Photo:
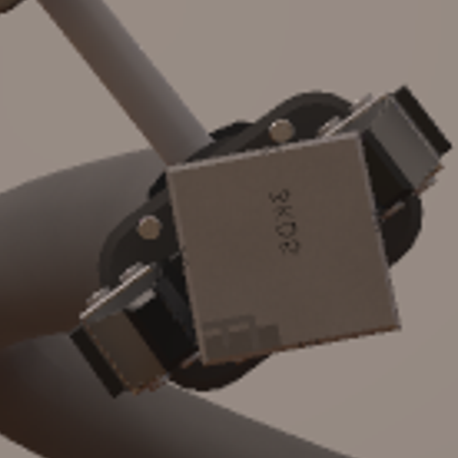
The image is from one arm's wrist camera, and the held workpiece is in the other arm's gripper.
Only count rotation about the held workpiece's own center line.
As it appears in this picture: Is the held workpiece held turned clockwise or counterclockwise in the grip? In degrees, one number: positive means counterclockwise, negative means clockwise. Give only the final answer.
-25.4

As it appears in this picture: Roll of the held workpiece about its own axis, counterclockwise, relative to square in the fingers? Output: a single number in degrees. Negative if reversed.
-25.4
